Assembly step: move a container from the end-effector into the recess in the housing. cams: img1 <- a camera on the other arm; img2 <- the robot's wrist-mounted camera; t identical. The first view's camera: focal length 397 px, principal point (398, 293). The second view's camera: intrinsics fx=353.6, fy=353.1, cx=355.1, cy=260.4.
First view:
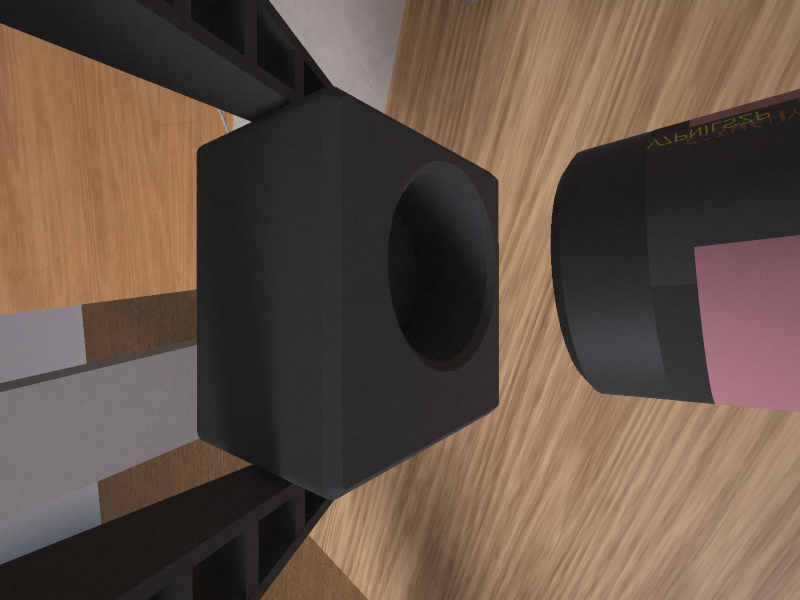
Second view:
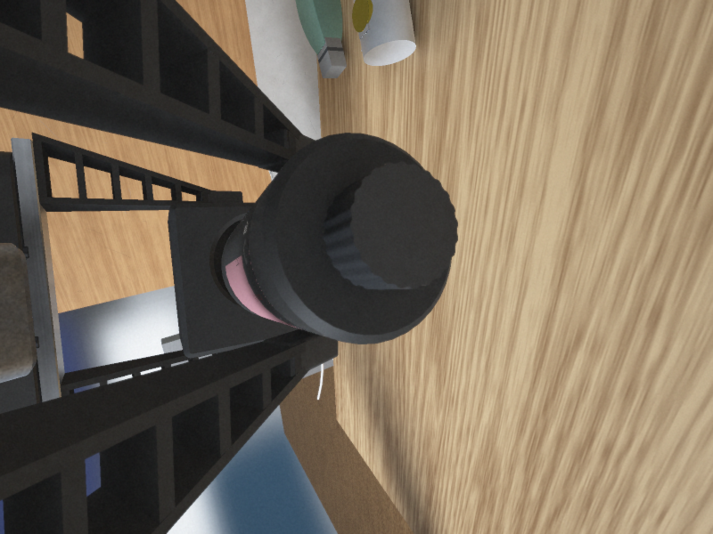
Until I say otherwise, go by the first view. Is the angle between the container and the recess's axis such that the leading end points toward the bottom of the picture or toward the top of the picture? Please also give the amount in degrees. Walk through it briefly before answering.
Leading end at (589, 272)
20 mm back along its center line: (729, 259)
If it were straight, that would be at (729, 268)
The difference has a component of 8.9 px toward the top of the picture
At about 6.55 px/mm, that's 8.9 / 6.55 = 1.4 mm
Its back end leans asin(1.4 / 20) = 4° that way, so its leading end points toward the bottom of the picture
Answer: 4 deg down
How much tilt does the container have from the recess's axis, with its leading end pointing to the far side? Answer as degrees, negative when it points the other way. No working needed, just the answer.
2
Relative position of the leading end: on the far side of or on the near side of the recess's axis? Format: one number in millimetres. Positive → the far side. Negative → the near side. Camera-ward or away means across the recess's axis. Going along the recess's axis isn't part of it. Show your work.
The first view: leading end at (589, 272), recess at (453, 267)
The second view: leading end at (276, 265), recess at (262, 260)
Let g be the gap along the axis, d the offset away from the first view's camera, and s the offset downward in the first view
s ≈ 2.2 mm
In the first view it looks 24.8 mm out along the axis: 0.87 g + 0.5 d - 0.01 s = 24.8
In the second view it looks 5.3 mm out along the axis: 0.24 g + 0.97 d + 0.06 s = 5.3
Solving: g = 29.7 mm, d = -2.0 mm
Answer: -2.0
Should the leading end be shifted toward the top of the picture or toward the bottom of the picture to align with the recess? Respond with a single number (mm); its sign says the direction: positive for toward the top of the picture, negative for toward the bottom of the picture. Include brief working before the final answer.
Leading end at (589, 272), recess at (453, 267)
Gap along the axis ≈ 29.8 mm
Pushed straight in, it lands at (448, 277)
Its miss has a component of 9.4 px toward the bottom of the picture
Scale that way ≈ 4.3 px/mm
Offset = 9.4 / 4.3 = 2.2 mm
Answer: 2.2
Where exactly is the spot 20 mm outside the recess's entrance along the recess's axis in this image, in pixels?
(539, 263)
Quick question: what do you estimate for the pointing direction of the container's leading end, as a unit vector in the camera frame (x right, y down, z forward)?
[-0.76, 0.07, 0.65]
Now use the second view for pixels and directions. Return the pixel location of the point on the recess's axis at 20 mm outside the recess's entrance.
(274, 259)
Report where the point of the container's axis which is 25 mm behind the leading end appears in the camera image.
(293, 259)
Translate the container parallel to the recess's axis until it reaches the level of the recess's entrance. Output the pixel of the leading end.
(259, 265)
